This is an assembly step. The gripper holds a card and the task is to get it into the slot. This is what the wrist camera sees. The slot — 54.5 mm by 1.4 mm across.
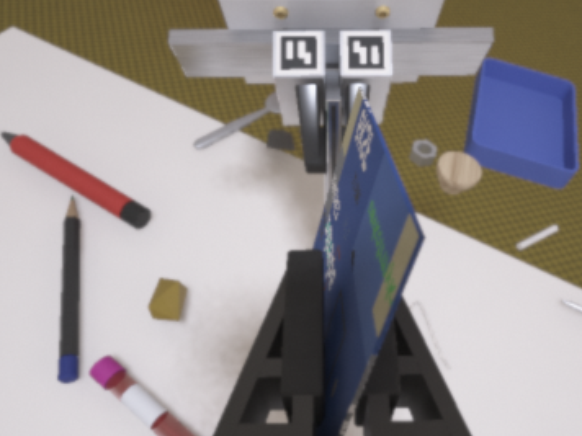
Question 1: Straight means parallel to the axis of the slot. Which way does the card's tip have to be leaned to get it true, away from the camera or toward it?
Toward
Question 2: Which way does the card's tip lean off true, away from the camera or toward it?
Away
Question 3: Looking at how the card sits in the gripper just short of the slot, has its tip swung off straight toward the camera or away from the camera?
Its tip has swung 1.7° away from the camera.
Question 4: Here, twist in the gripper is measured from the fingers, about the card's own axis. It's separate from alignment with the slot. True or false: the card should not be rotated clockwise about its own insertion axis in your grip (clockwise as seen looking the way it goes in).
True
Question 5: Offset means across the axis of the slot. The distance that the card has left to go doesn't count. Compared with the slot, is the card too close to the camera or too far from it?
Too close
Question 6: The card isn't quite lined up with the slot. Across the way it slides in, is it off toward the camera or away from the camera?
toward
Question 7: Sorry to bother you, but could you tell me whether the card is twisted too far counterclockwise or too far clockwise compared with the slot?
Clockwise
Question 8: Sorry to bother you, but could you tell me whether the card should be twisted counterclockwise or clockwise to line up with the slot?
Counterclockwise
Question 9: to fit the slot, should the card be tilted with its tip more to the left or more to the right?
right
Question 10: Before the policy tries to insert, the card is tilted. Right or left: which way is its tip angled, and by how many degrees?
Left, 1.8 degrees
